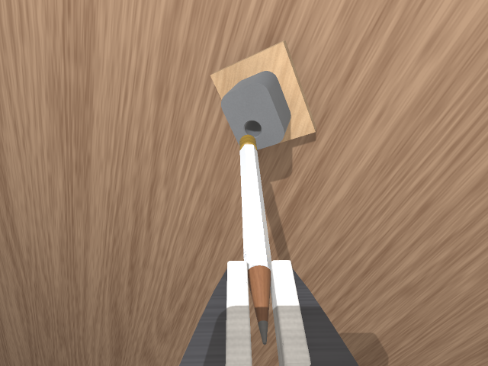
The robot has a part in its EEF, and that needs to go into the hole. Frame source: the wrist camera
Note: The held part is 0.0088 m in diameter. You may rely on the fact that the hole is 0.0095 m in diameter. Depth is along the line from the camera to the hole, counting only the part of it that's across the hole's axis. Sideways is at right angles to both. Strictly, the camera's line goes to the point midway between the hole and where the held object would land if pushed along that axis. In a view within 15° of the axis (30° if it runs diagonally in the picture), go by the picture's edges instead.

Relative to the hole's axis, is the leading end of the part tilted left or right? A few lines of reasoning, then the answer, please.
Leading end at [247, 141]
50 mm back along its center line: [252, 199]
If it were straight, that would be at [216, 192]
The difference has a component of 34.0 px right
At about 2.52 px/mm, that's 34.0 / 2.52 = 13.5 mm
Its back end leans asin(13.5 / 50) = 16° that way, so its leading end points left
Answer: Left
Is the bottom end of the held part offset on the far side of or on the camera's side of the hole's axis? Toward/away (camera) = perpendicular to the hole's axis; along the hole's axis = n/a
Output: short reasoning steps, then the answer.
Leading end at [247, 141], hole at [252, 129]
Gap along the axis ≈ 9.8 mm
Pushed straight in, it lands at [252, 134]
Its miss has a component of 4.3 px away from the camera
Scale that way ≈ 1.64 px/mm
Offset = 4.3 / 1.64 = 2.6 mm
Answer: Far side
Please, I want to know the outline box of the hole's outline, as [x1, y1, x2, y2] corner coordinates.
[244, 121, 261, 137]
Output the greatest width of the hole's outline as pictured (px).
17 px
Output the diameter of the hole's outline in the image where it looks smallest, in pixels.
16 px
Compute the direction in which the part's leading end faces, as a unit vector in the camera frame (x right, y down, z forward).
[-0.02, -0.57, 0.82]
